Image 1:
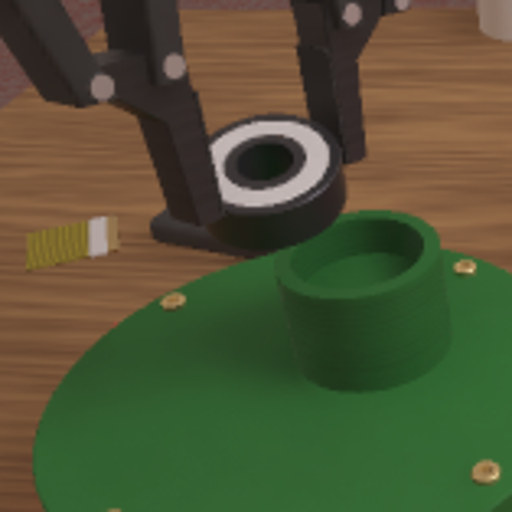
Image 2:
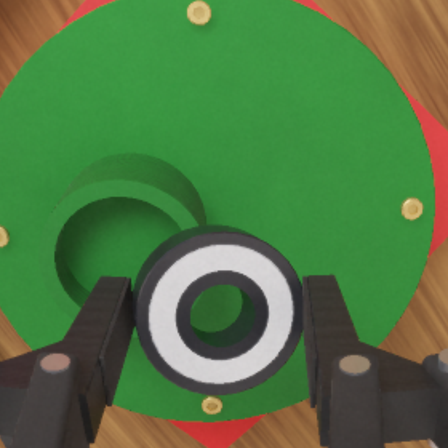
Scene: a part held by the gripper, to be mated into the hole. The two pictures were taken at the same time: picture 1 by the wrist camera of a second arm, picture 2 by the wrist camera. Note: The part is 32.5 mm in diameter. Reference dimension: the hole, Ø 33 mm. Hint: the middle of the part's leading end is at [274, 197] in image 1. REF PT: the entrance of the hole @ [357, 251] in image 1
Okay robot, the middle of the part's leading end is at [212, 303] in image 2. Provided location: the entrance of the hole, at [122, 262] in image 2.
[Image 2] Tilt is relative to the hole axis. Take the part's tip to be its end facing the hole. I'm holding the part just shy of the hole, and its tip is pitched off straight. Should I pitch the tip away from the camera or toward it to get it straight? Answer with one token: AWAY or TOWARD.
TOWARD

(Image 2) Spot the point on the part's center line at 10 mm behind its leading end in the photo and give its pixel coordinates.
[222, 315]

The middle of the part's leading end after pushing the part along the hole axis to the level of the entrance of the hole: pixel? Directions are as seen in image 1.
[295, 291]

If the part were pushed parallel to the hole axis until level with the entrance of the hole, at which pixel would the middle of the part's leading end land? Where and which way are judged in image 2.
[209, 257]

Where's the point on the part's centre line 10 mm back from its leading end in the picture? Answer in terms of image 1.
[265, 164]

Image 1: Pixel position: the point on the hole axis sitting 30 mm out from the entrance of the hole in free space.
[337, 142]

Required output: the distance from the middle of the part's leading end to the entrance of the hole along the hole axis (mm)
25 mm

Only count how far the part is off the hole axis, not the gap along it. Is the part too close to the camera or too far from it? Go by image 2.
Too close

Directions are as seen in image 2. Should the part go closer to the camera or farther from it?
Farther

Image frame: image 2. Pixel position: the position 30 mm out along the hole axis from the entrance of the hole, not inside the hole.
[108, 318]
